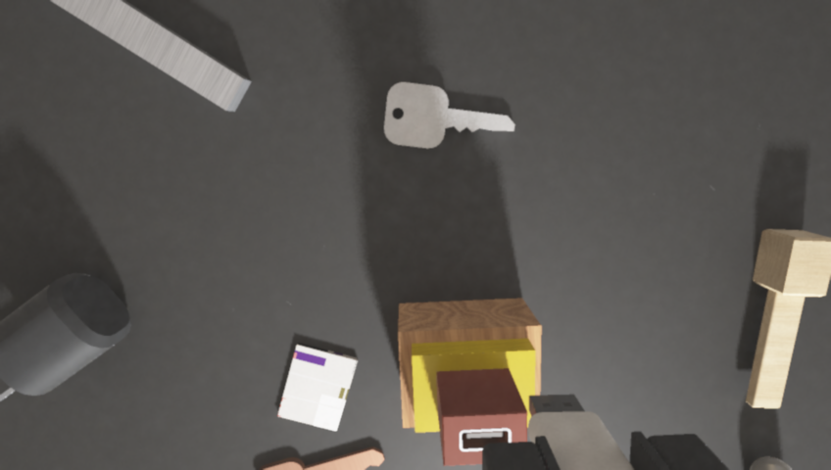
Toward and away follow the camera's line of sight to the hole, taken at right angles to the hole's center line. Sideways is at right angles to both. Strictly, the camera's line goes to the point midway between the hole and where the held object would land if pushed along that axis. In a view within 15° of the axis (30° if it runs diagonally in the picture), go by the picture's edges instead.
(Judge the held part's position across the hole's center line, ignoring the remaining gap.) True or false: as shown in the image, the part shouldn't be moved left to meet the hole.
False
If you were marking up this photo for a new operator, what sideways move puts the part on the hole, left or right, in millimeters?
Left, 20 mm
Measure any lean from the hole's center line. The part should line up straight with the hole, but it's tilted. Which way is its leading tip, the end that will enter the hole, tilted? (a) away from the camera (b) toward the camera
a
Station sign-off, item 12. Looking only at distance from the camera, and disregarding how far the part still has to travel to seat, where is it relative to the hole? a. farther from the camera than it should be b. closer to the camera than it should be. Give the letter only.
b
